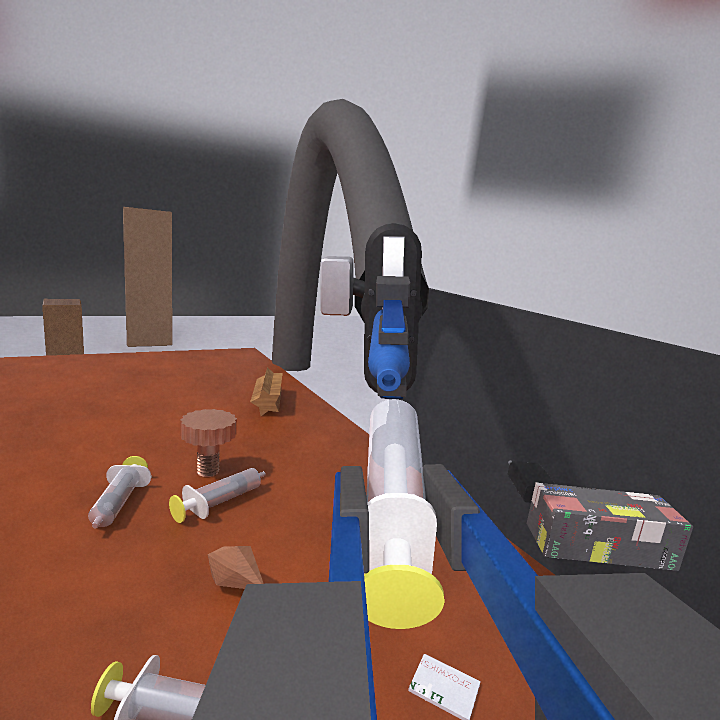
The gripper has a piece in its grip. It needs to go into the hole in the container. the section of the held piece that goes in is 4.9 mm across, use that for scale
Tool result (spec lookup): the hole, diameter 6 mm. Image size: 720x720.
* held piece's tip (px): (393, 403)
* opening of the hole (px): (388, 380)
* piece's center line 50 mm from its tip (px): (395, 494)
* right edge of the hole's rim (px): (395, 380)
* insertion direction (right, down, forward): [0.06, -0.31, 0.95]
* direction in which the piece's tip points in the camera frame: [0.05, -0.46, 0.89]
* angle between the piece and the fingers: 26 degrees
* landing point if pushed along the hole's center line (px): (392, 378)
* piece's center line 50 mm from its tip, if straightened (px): (394, 471)
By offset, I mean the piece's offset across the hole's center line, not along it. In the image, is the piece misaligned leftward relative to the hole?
No
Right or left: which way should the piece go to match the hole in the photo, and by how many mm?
Left, 2 mm
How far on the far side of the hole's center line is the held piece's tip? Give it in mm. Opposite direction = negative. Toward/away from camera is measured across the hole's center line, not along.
-1
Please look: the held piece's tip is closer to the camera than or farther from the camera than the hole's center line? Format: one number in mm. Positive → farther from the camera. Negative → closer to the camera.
-1
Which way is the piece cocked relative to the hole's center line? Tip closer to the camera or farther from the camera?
closer
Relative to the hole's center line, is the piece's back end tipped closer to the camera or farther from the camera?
farther
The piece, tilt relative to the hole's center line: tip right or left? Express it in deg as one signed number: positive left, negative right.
0
